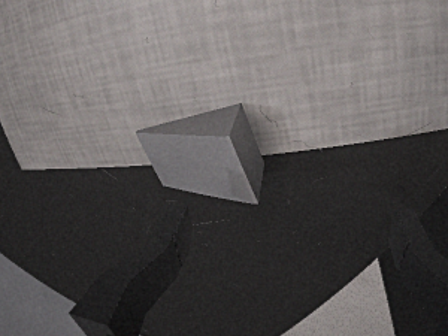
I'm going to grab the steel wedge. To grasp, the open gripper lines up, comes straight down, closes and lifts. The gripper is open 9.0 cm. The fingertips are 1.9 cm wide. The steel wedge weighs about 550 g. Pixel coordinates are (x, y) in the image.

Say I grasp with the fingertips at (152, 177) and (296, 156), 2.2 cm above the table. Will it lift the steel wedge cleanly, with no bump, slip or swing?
No.
